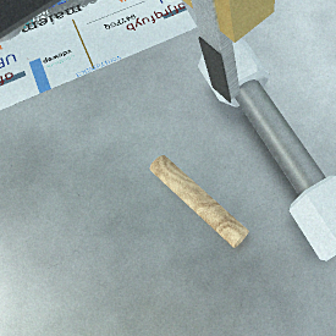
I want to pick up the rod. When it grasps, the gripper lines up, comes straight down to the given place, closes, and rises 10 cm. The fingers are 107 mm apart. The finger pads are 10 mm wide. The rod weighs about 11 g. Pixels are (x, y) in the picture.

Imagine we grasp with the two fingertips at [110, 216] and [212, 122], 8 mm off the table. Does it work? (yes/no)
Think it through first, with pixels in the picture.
Way in: clear.
The fingers overlap it by 8 mm from their tips.
Width at the pads: 15 mm
Once gripped, the pads press on it head-on.
Weight: about 11 g
Center of mass: [198, 199], 39 mm horizontally from the middle of where it's gripped
The pads can hold that.
Answer: yes
